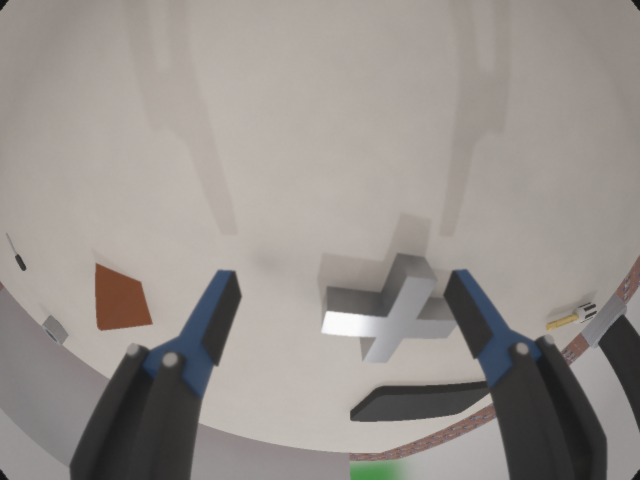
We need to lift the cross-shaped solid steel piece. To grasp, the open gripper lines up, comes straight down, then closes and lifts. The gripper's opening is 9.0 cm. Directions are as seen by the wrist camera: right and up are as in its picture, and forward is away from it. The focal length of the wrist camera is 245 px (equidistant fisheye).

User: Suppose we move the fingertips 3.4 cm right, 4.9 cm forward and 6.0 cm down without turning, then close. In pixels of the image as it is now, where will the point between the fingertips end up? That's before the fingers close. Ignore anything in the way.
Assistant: [387, 357]

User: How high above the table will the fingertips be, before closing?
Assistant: 0.5 cm

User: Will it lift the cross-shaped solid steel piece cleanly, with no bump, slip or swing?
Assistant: No
